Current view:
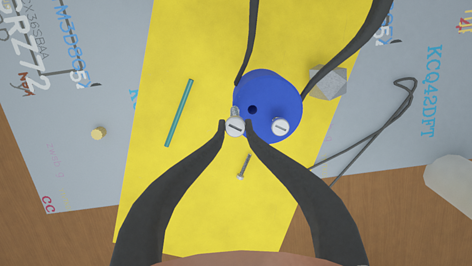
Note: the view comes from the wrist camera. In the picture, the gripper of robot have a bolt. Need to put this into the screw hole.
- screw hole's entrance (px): (252, 109)
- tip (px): (234, 109)
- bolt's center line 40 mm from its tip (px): (235, 127)
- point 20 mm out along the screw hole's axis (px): (254, 117)
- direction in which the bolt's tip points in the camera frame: [-0.01, -0.31, 0.95]

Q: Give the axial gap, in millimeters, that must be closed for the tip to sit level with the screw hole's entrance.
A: Hard to tell when looking along the axis: roughly 0 to 7 mm. A look from the side would settle it.
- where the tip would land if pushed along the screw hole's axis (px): (234, 109)

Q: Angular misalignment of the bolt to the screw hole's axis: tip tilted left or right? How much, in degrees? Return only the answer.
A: 0°

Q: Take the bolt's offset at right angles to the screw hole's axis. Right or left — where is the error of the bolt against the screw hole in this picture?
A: Left

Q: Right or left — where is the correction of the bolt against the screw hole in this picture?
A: Right
